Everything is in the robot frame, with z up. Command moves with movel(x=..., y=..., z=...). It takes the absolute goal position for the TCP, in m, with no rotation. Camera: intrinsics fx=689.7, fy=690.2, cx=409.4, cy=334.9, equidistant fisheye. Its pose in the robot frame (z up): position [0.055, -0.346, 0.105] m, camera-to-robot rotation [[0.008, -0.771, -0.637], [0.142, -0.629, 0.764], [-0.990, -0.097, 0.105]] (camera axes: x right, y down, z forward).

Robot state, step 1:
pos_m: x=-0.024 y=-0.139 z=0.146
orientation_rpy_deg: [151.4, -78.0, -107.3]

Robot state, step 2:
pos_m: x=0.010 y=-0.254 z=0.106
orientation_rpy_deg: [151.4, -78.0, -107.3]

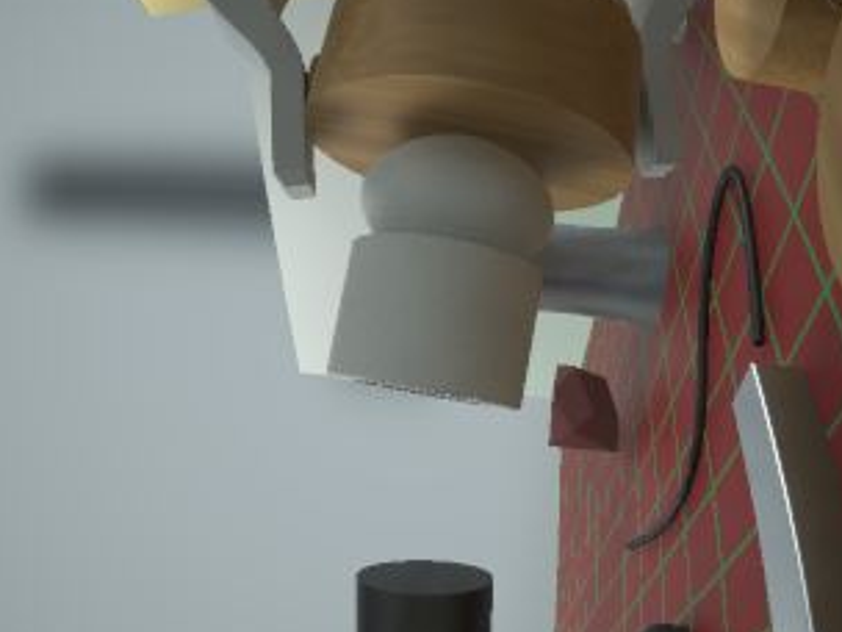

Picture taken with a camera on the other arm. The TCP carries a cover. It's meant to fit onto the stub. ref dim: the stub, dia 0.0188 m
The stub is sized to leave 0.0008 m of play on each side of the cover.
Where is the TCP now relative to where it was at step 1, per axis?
x=0.034 y=-0.115 z=-0.040

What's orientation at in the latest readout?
[151.4, -78.0, -107.3]
